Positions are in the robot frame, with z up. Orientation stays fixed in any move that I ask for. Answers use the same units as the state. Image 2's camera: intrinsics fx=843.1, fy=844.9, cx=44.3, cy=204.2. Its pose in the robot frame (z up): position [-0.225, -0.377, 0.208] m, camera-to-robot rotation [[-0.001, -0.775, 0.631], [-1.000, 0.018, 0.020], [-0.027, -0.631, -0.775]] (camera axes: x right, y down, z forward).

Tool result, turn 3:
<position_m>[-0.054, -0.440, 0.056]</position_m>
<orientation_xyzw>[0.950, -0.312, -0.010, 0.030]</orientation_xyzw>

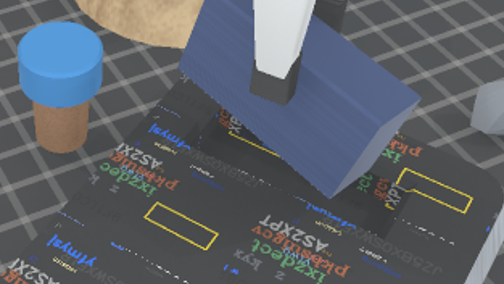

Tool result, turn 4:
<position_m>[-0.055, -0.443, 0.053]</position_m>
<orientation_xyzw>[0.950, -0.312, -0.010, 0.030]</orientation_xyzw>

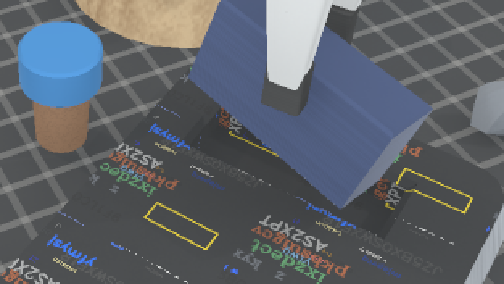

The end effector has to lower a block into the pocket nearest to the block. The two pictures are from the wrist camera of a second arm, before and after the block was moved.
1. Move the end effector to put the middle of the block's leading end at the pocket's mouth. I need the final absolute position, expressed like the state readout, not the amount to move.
[-0.058, -0.449, 0.042]
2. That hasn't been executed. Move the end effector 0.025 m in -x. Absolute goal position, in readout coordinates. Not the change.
[-0.080, -0.443, 0.053]
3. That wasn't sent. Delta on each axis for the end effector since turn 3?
[-0.001, -0.003, -0.003]
